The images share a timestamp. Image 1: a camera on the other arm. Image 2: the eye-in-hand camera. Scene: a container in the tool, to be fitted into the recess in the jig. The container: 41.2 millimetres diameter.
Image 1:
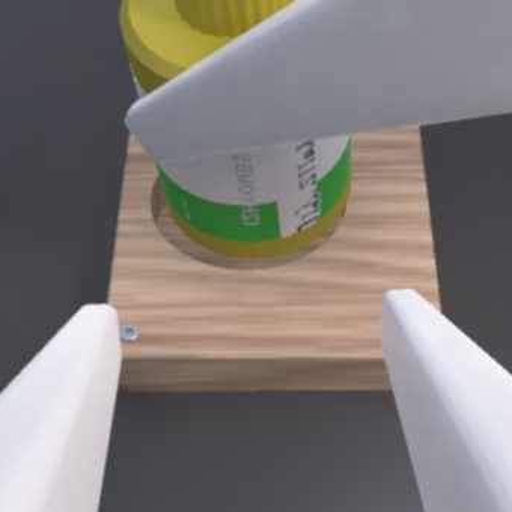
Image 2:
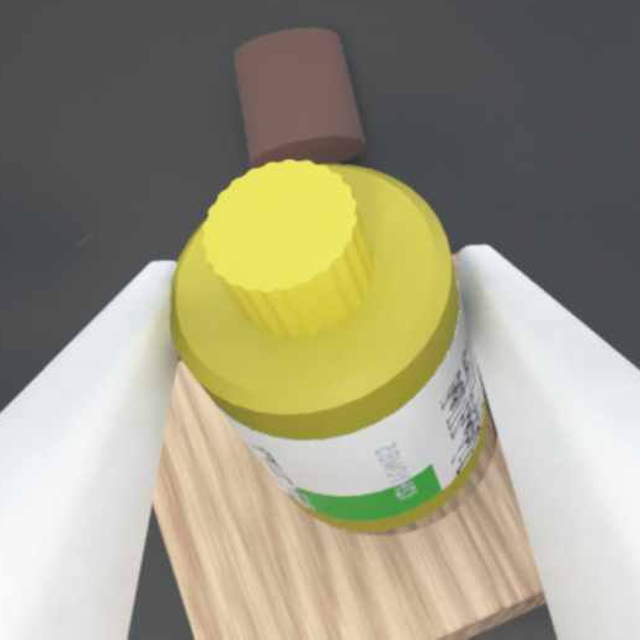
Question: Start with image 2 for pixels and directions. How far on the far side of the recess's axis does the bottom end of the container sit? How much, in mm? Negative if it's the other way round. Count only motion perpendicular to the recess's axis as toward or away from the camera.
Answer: -2.7

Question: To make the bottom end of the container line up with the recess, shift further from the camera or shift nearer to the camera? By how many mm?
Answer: further, 2.7 mm

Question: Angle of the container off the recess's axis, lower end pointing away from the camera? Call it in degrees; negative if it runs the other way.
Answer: -1

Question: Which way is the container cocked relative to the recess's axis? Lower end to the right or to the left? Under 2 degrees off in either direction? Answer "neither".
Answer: right

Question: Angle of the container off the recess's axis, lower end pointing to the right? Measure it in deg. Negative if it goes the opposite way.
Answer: 8
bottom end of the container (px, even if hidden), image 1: [258, 187]
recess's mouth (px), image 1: [248, 196]
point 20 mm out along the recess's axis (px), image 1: [245, 128]
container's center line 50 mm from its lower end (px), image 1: [234, 12]
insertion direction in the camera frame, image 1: [0.00, 0.60, 0.80]
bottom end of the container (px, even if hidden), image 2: [376, 426]
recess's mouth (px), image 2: [380, 421]
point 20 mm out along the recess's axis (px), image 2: [374, 375]
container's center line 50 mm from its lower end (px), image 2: [309, 287]
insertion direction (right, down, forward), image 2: [0.07, 0.50, 0.86]
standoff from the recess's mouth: 4.2 mm
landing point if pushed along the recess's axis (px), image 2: [377, 435]
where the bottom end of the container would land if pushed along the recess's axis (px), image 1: [259, 201]

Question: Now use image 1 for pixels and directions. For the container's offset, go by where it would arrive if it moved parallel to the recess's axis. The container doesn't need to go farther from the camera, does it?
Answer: Yes, it does.

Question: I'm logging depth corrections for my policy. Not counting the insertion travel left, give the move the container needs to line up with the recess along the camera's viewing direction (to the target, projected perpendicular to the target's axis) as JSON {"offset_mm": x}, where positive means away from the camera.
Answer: {"offset_mm": 1.7}
